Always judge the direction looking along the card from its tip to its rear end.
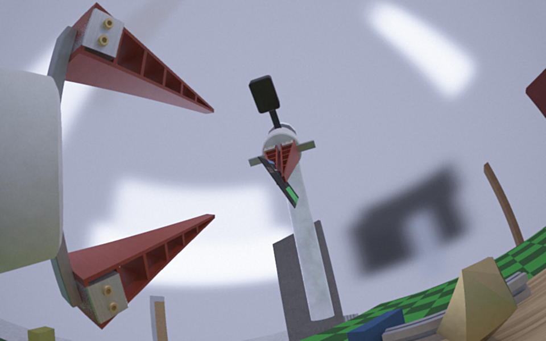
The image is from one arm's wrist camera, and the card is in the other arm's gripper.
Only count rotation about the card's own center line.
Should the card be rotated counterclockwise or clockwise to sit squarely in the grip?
Clockwise
